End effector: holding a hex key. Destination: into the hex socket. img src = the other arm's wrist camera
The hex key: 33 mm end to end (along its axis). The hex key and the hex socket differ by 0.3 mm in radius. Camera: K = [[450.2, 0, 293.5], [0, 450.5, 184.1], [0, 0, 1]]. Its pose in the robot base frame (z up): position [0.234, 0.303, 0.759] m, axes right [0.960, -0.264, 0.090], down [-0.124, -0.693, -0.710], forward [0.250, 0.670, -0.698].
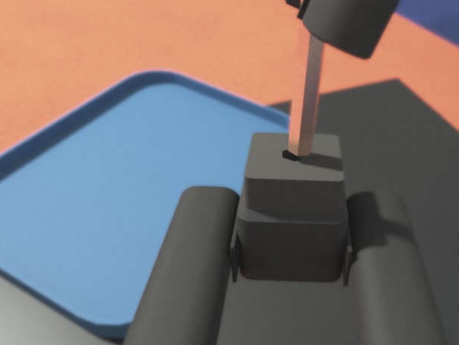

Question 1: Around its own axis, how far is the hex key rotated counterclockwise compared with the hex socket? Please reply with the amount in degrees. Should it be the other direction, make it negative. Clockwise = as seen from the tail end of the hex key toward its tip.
-12
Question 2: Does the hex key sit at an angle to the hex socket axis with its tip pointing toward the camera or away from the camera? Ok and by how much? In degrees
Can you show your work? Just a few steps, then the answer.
Tip at (300, 150)
20 mm back along its center line: (311, 45)
If it were straight, that would be at (304, 42)
The difference has a component of 2.3 px toward the camera
At about 1.66 px/mm, that's 2.3 / 1.66 = 1.4 mm
Its tail end leans asin(1.4 / 20) = 4° that way, so its tip points away from the camera
Answer: away, 4°
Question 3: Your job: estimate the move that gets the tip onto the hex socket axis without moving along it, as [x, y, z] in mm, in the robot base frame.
[-0.7, 1.2, -0.3]
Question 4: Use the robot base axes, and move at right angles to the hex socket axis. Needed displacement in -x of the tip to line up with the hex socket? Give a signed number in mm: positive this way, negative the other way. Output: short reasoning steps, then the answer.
Move right ≈ -1.0 mm, along [0.95, -0.29, 0.07]
Move away from the camera ≈ 1.0 mm, along [0.30, 0.93, -0.21]
x: -1.0 × 0.95 + 1.0 × 0.3 = -0.6 mm
Answer: 0.6
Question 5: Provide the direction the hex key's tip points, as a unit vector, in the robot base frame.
[-0.03, -0.14, -0.99]
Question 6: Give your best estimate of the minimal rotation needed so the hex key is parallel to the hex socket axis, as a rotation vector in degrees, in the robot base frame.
[-5, -2, 0]
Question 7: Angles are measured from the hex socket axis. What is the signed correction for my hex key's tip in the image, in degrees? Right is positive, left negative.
3°
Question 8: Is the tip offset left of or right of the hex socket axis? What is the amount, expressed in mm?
right, 1.0 mm
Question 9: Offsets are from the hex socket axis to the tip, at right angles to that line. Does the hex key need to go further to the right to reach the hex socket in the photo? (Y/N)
N
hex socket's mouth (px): (294, 154)
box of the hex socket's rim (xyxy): [282, 148, 306, 160]
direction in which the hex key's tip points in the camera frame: [-0.08, 0.80, 0.59]
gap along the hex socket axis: 1.3 mm
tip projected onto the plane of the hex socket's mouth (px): (299, 157)
